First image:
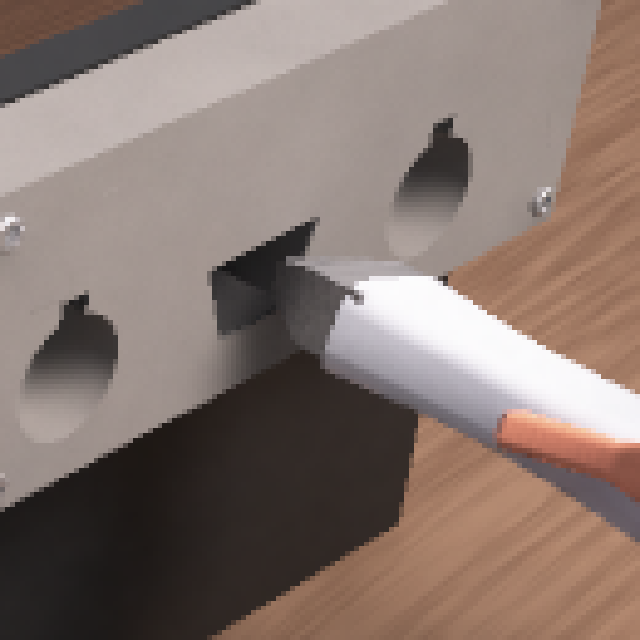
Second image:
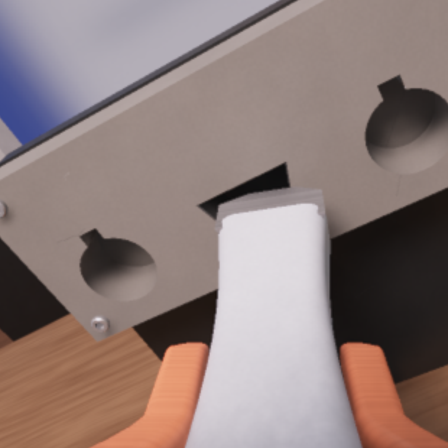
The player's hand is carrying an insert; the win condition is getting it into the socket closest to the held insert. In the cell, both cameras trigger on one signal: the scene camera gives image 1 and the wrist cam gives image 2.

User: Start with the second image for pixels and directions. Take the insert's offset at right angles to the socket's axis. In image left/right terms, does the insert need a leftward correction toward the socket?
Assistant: Yes

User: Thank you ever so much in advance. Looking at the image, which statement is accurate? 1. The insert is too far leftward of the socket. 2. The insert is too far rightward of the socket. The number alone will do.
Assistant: 2

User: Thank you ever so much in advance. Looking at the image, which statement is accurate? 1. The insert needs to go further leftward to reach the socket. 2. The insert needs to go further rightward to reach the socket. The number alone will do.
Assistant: 1

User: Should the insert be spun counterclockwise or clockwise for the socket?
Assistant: Counterclockwise

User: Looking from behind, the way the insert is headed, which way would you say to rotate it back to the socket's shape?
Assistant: Counterclockwise.

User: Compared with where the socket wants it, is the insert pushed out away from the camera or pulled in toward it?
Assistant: Pulled in
